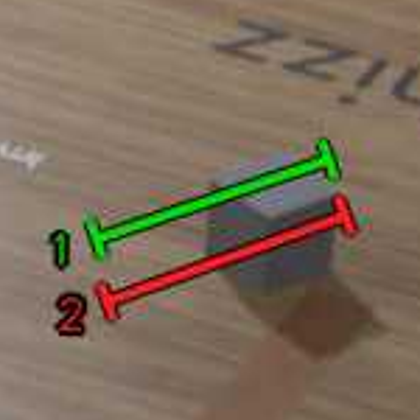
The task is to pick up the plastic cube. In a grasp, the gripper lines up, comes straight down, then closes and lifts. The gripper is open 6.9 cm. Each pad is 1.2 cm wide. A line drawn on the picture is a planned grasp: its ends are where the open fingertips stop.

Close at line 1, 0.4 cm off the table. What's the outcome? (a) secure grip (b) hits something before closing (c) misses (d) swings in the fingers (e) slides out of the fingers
c
